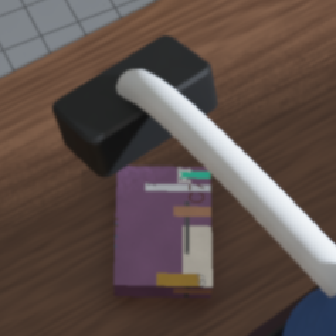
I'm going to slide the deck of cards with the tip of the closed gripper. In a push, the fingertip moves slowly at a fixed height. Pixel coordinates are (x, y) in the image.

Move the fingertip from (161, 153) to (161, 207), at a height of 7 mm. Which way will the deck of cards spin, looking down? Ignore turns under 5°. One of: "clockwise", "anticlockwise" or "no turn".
no turn
